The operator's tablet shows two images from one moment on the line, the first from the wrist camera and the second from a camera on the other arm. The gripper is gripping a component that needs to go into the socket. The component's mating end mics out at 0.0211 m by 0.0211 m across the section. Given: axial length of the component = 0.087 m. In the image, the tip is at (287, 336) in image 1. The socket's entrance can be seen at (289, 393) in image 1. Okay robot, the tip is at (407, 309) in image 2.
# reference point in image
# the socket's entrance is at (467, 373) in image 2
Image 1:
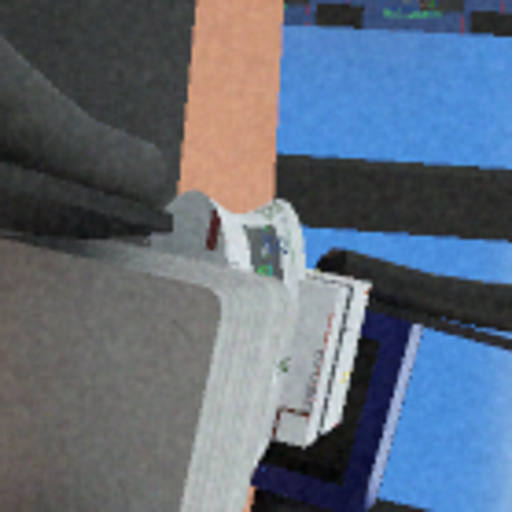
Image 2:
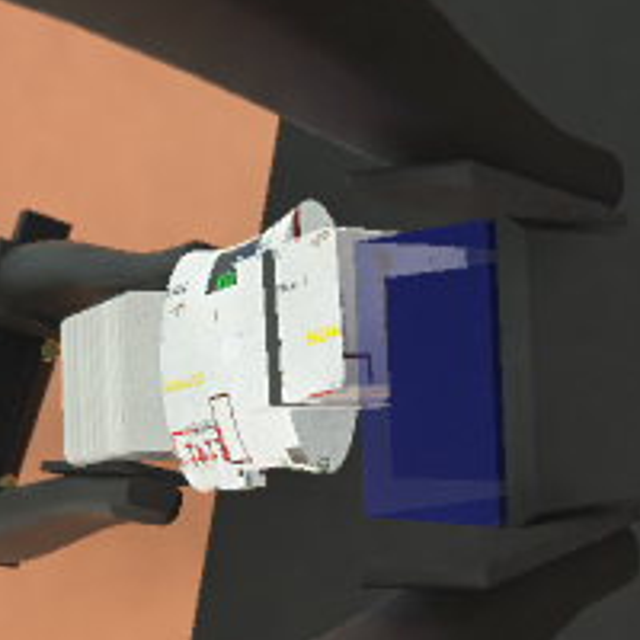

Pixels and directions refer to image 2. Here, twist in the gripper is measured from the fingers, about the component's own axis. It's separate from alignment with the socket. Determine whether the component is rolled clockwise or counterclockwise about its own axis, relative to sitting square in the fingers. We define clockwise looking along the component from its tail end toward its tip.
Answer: clockwise

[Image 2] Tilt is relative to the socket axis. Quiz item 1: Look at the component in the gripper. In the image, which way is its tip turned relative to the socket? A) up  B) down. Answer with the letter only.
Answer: A

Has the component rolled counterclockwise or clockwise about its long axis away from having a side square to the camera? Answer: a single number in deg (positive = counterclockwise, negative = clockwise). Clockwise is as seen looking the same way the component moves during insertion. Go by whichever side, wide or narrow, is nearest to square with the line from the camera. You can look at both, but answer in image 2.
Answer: 15.8

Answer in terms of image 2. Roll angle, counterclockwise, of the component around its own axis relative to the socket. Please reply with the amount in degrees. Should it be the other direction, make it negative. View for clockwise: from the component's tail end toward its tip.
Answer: 2.0

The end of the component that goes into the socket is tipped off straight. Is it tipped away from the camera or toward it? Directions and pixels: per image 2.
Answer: toward

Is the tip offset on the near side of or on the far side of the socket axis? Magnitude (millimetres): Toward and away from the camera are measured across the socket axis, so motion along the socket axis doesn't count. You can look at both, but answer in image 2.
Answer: 1 mm to the far side

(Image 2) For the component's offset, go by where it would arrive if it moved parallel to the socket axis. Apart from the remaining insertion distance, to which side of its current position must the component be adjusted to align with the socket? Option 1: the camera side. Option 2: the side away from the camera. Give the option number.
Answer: 1
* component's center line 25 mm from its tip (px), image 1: (245, 349)
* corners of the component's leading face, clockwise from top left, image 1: (237, 255), (367, 285), (338, 417), (210, 385)
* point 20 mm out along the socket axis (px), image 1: (268, 396)
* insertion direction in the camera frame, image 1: [0.18, 0.00, 0.98]
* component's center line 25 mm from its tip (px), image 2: (311, 337)
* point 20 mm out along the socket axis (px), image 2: (372, 377)
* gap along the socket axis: 13 mm
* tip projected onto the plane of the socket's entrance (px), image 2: (469, 302)
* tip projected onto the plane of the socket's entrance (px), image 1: (300, 338)
